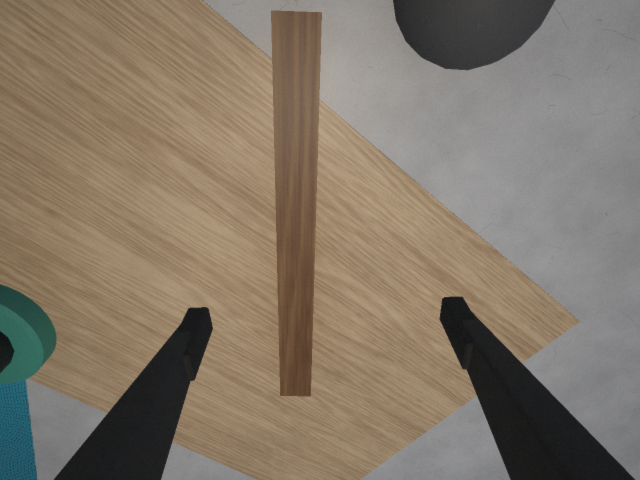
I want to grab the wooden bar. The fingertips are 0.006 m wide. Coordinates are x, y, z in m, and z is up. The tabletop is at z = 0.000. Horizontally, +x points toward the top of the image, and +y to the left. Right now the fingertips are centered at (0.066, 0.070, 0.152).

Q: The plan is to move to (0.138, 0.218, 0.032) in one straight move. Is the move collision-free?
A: Yes.

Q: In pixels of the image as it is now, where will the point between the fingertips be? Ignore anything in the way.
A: (18, 44)

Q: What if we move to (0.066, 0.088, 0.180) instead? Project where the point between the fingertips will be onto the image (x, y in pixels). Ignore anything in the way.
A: (252, 389)

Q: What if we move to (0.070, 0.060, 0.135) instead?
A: (353, 271)

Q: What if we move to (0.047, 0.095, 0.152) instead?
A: (246, 360)

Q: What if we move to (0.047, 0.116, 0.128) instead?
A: (200, 315)

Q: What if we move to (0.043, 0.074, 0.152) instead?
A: (313, 368)

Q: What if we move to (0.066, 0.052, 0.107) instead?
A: (366, 243)
